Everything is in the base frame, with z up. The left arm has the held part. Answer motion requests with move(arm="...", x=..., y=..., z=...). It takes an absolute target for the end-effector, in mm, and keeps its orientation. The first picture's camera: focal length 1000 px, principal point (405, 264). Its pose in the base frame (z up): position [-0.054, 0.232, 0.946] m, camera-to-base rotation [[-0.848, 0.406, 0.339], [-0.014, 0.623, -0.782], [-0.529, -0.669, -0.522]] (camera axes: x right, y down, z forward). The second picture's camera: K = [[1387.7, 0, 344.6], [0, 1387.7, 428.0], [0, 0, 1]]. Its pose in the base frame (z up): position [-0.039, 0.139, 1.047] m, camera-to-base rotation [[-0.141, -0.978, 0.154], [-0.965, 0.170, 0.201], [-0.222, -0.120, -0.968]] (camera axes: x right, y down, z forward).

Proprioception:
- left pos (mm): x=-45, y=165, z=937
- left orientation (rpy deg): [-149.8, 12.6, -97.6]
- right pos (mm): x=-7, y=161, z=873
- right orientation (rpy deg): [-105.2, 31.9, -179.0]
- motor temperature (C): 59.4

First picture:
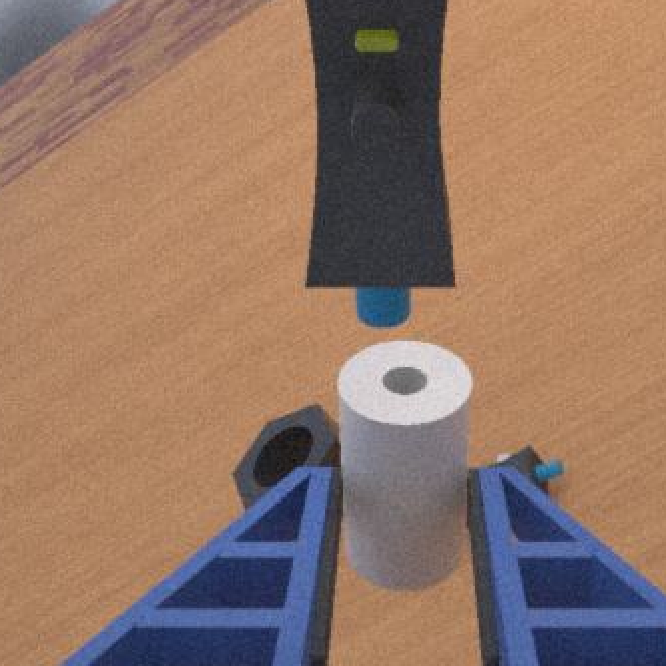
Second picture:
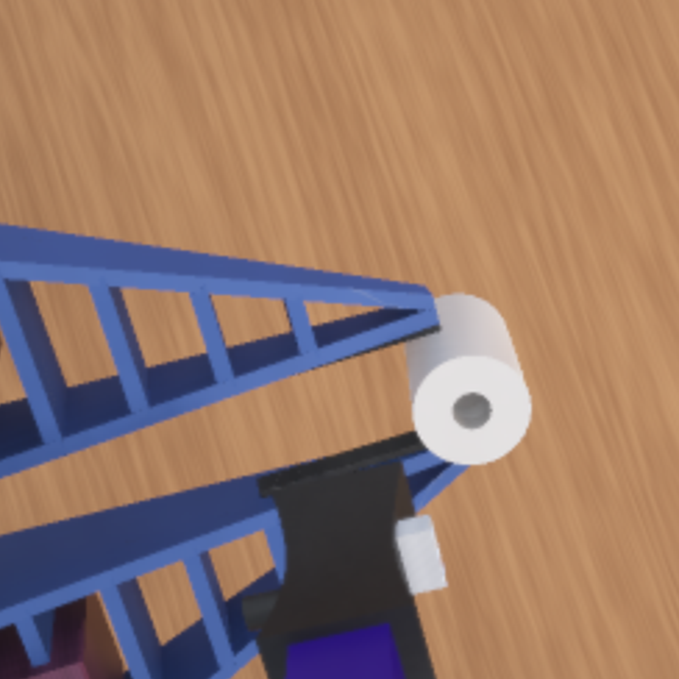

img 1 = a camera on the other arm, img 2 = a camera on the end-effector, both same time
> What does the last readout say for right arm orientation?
[-105.2, 31.9, -179.0]
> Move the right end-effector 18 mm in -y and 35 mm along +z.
move(arm="right", x=-7, y=143, z=908)
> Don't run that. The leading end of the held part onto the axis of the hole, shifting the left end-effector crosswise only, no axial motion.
move(arm="left", x=-45, y=150, z=935)
